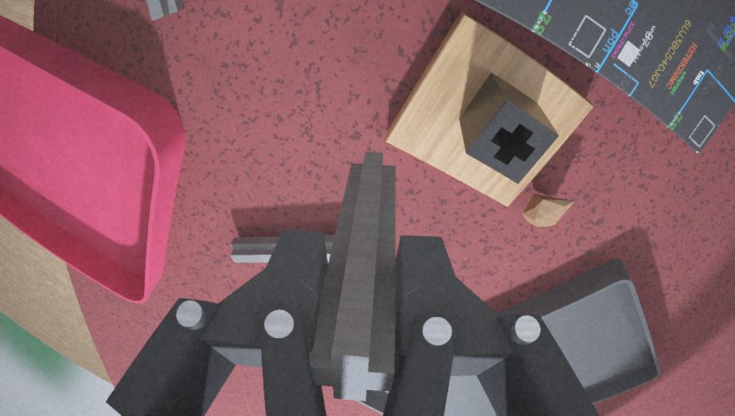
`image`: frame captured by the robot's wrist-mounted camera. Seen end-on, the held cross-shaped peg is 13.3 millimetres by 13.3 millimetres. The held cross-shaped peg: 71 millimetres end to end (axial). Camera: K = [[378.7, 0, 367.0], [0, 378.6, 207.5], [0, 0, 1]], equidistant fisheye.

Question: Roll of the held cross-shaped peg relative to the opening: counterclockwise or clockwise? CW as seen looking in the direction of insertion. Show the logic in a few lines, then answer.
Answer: Across its leading end, its midline runs from [351, 171] to [394, 173]
Matched to the opening, that would run from [353, 162] to [392, 181]
So it's rolled about 25° counterclockwise
Final answer: counterclockwise
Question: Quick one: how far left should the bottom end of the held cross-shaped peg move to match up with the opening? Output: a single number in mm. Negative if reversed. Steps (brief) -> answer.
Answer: Leading end at [373, 172], opening at [513, 144]
Gap along the axis ≈ 4.7 mm
Pushed straight in, it lands at [374, 164]
Its miss has a component of 141.4 px left
Scale that way ≈ 3.26 px/mm
Offset = 141.4 / 3.26 = 43.4 mm
Final answer: -43.4
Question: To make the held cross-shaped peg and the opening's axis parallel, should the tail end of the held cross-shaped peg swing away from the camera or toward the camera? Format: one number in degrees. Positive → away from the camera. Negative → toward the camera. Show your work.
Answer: If it were straight, the held cross-shaped peg would be seen about 33° from end-on
It's seen about 27° from end-on
Its tail end leans 33 - 27 = 6° toward the camera, so its leading end points away from the camera
Final answer: 6
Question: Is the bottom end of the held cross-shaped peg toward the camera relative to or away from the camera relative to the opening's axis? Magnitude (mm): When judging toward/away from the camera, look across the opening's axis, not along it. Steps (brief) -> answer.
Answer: Leading end at [373, 172], opening at [513, 144]
Gap along the axis ≈ 4.7 mm
Pushed straight in, it lands at [374, 164]
Its miss has a component of 8.9 px away from the camera
Scale that way ≈ 2.84 px/mm
Offset = 8.9 / 2.84 = 3.1 mm
Final answer: 3.1 mm away
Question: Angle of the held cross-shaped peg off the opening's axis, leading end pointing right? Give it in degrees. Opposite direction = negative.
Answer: -5
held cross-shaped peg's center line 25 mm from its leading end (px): [368, 217]
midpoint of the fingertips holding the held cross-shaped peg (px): [361, 259]
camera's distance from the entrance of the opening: 11.8 cm
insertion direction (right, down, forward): [0.13, -0.61, 0.78]
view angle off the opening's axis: 31°
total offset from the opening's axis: 43.5 mm
